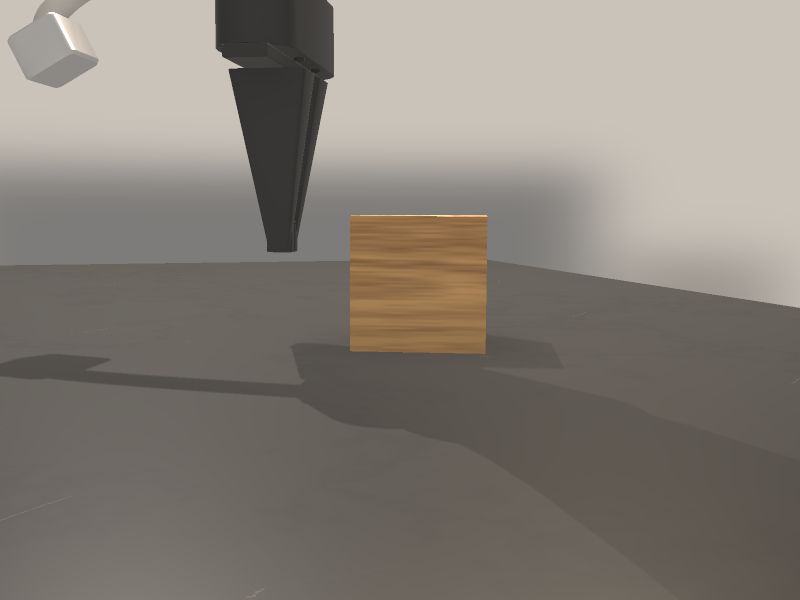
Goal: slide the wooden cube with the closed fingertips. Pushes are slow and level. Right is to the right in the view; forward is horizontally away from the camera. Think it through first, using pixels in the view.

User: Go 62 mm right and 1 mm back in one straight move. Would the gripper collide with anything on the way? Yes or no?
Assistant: Path of the gripper's tip: (282, 251) to (404, 252)
Height above the table: 45 mm to 45 mm
After 33 mm, a finger hits the wooden cube at (364, 215).
Answer: Yes
